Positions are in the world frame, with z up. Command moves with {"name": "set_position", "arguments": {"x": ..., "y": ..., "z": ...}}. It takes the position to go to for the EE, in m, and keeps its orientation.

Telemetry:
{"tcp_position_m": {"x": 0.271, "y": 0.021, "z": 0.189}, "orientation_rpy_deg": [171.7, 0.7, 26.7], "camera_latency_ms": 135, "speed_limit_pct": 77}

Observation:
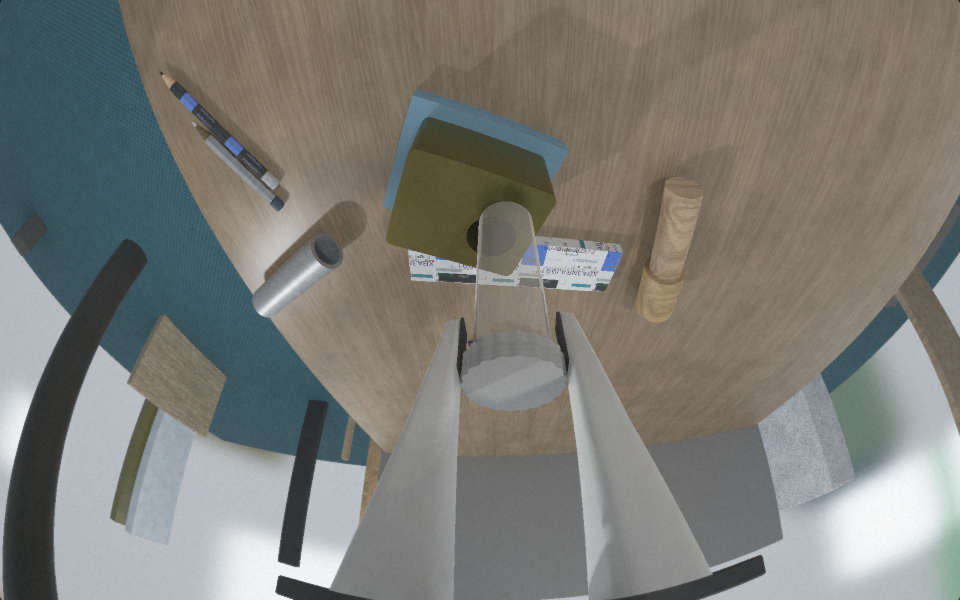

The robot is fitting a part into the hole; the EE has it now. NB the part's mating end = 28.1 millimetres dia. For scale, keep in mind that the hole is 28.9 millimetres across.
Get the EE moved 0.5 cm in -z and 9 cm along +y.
{"name": "set_position", "arguments": {"x": 0.271, "y": 0.111, "z": 0.184}}
